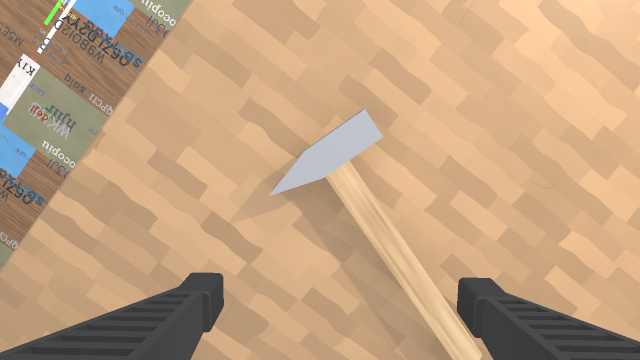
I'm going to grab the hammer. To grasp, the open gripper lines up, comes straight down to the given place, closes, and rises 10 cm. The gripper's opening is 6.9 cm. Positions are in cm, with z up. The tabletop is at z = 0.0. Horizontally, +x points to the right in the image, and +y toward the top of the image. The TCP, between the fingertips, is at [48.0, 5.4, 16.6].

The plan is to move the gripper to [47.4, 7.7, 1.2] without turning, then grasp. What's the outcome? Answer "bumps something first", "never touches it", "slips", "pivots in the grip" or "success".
success

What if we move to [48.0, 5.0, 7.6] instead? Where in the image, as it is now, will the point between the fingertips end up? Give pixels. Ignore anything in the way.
[333, 230]

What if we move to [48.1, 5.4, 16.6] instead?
[344, 293]

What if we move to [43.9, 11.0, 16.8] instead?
[194, 100]

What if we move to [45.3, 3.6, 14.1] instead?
[264, 315]

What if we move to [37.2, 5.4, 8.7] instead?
[110, 226]

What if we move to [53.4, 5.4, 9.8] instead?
[456, 234]

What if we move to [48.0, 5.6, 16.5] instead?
[340, 287]
